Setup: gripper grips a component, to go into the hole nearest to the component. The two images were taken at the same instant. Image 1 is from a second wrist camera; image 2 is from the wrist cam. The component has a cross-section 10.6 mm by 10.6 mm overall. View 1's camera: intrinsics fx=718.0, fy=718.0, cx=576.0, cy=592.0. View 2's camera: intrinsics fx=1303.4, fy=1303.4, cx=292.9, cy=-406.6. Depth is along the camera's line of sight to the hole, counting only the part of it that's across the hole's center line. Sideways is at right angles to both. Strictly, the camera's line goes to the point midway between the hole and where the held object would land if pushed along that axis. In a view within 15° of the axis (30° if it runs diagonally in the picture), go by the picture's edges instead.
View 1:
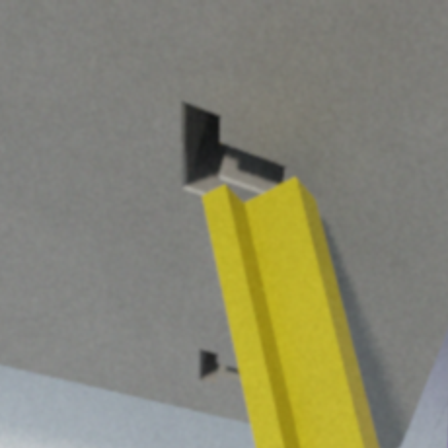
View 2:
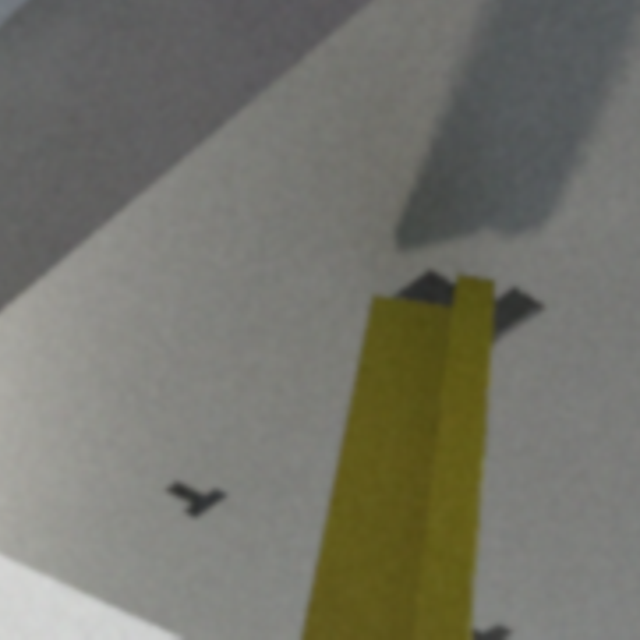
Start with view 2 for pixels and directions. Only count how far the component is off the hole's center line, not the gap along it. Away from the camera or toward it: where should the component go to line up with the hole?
Away from it
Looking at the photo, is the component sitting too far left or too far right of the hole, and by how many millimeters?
Too far left, 2.4 mm
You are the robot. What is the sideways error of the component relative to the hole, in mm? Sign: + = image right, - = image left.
-2.4 mm
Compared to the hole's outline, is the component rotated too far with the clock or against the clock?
against
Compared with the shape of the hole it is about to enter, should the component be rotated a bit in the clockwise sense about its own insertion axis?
Yes
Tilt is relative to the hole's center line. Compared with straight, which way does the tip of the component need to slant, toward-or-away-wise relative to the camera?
Toward the camera
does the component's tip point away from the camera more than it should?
yes
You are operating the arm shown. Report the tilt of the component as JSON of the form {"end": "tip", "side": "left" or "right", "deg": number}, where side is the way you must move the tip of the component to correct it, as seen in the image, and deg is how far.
{"end": "tip", "side": "left", "deg": 9}
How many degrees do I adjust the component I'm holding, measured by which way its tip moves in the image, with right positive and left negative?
-9°
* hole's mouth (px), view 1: (235, 166)
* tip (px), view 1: (268, 204)
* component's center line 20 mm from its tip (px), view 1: (301, 343)
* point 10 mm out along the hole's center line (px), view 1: (219, 221)
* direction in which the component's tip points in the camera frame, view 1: [-0.29, -0.93, 0.22]
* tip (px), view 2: (432, 321)
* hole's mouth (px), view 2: (457, 310)
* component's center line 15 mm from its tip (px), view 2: (412, 461)
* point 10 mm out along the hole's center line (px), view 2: (470, 421)
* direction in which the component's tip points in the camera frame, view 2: [0.20, -0.17, 0.96]
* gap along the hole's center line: 3.5 mm
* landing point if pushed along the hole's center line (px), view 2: (428, 285)
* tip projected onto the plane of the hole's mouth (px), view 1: (273, 185)
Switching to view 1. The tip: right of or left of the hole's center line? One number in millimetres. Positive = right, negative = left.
4.5
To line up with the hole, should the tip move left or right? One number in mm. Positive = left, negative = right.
4.5
